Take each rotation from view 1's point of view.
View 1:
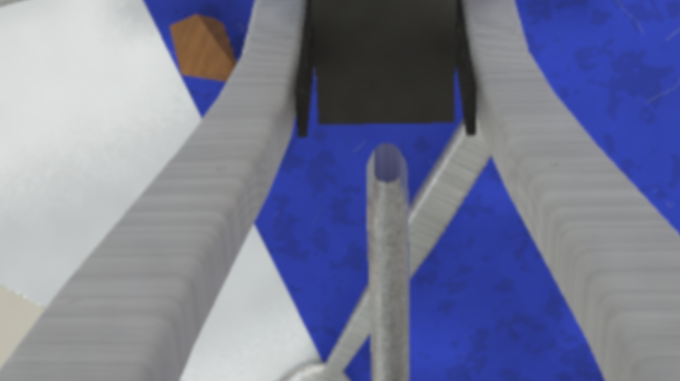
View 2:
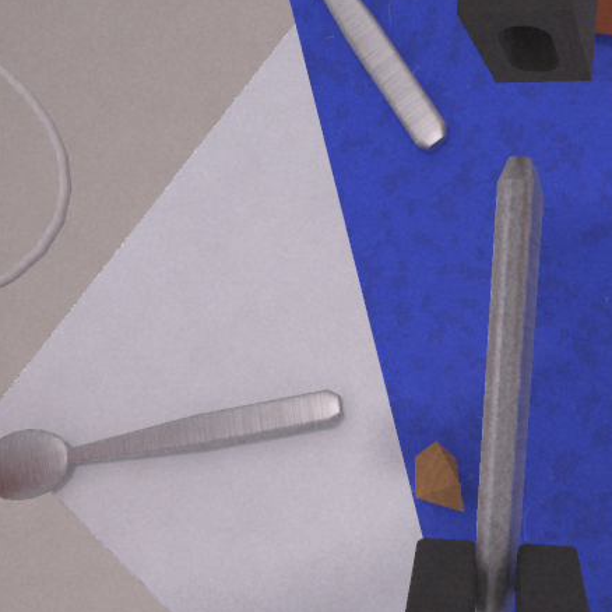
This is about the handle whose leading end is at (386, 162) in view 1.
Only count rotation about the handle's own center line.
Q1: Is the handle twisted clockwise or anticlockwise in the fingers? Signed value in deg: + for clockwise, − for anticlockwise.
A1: +15
